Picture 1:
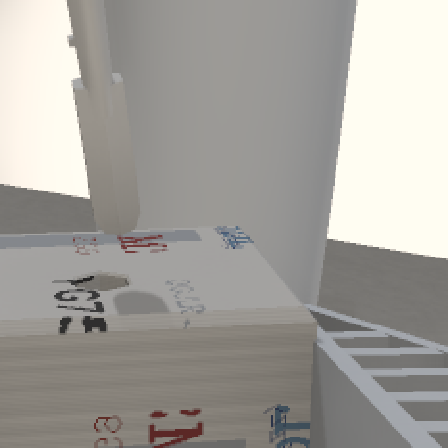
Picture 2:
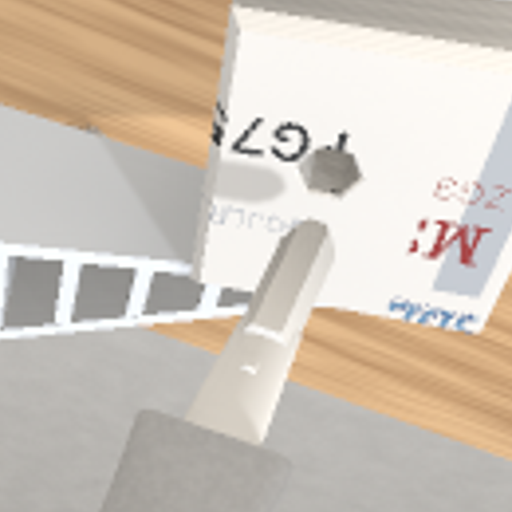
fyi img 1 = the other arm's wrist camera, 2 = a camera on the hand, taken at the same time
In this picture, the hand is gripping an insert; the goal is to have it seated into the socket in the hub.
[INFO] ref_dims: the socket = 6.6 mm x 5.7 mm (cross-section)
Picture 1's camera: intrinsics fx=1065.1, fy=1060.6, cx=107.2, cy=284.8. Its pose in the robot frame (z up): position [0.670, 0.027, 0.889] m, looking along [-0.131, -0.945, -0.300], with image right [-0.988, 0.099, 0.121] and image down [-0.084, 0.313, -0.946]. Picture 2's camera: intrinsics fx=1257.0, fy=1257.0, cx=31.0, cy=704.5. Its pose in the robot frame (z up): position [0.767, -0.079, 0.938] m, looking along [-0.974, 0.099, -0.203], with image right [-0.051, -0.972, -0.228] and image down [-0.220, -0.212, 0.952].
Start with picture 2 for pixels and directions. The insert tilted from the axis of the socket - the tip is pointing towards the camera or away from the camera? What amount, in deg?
away, 9°
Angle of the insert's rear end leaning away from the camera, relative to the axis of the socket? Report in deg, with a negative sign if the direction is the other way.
-9
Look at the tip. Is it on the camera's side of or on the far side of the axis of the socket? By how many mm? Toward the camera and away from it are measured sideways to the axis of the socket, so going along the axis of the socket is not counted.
far side, 1.9 mm
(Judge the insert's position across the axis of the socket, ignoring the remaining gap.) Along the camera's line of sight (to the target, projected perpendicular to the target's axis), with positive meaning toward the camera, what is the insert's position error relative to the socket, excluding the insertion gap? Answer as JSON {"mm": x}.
{"mm": -1.9}
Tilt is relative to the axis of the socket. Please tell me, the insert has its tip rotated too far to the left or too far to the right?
Too far to the right.
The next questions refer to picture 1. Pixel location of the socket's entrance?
[102, 280]
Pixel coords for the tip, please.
[118, 228]
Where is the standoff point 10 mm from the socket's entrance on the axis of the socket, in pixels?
[100, 192]
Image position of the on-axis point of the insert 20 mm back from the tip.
[92, 49]
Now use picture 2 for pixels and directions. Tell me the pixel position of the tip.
[314, 234]
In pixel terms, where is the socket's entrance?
[328, 173]
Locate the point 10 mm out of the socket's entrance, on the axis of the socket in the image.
[312, 253]
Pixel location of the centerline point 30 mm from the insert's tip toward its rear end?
[214, 449]
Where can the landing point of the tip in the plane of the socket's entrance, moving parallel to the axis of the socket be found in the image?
[324, 187]
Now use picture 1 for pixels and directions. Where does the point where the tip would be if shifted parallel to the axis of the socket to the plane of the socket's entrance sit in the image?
[119, 280]
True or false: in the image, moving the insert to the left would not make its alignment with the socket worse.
True
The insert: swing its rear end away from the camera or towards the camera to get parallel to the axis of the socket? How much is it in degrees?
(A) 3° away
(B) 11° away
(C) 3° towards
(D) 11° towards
B
